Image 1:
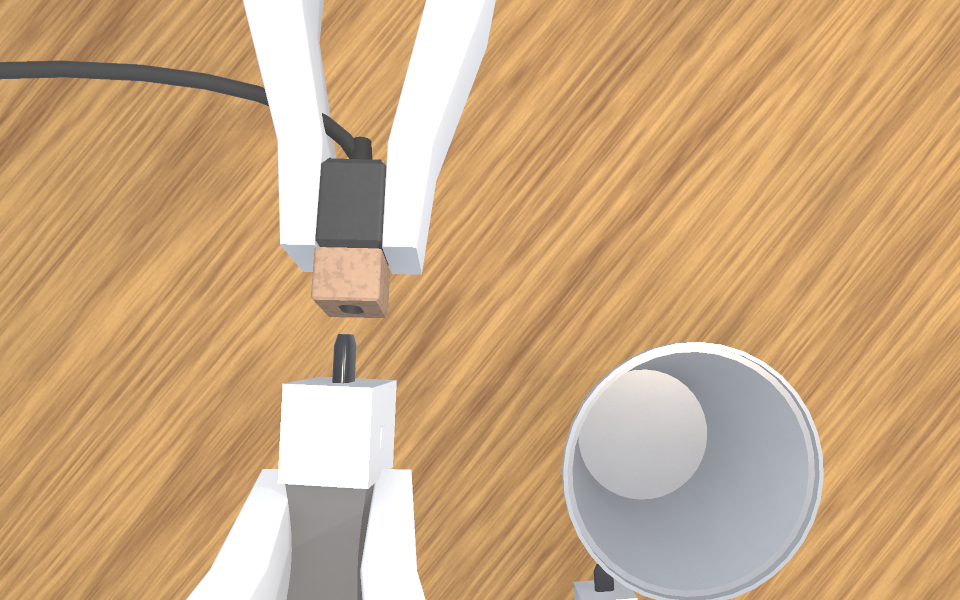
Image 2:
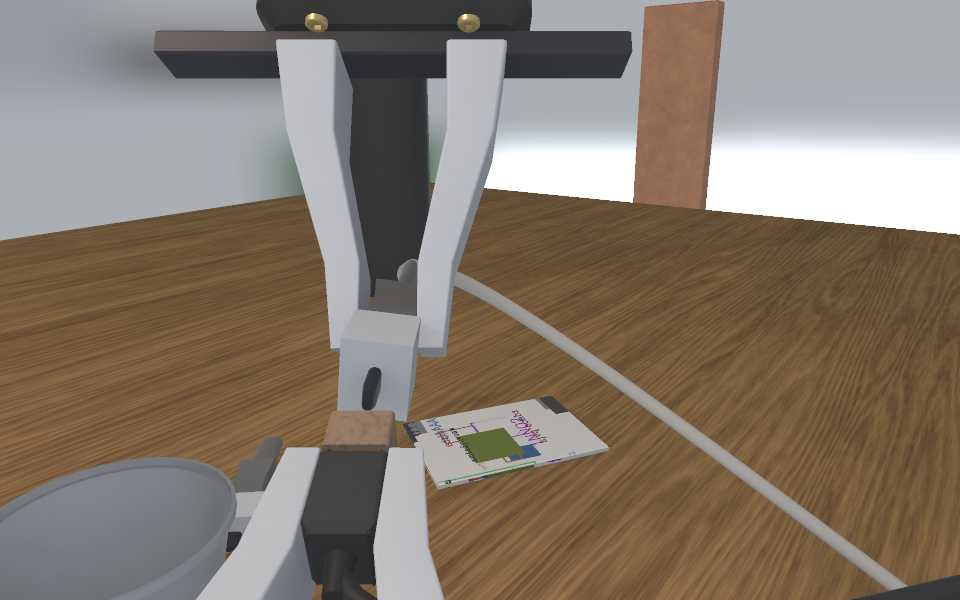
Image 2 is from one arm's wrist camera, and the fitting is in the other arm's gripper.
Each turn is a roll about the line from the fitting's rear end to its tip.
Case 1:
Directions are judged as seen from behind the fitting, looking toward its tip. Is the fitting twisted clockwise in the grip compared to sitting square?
No
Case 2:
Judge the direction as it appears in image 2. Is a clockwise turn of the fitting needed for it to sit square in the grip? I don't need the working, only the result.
No
